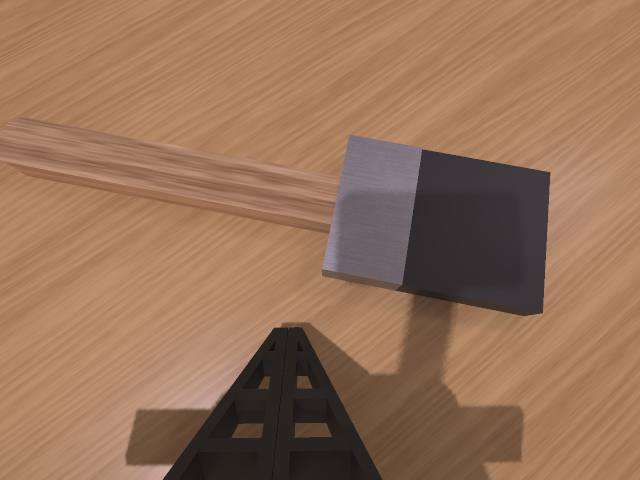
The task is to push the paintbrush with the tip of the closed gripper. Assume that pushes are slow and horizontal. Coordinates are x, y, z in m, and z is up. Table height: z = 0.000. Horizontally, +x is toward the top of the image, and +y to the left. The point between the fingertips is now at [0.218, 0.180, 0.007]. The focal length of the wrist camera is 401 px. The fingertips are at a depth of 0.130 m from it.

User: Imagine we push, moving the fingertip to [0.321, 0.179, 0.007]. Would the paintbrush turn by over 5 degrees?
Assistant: Yes.

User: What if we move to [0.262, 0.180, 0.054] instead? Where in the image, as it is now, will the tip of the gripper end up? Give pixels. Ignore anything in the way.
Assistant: [277, 137]

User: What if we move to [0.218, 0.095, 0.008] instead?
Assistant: [551, 332]

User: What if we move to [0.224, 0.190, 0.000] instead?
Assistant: [261, 317]

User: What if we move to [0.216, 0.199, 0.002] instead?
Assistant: [232, 340]
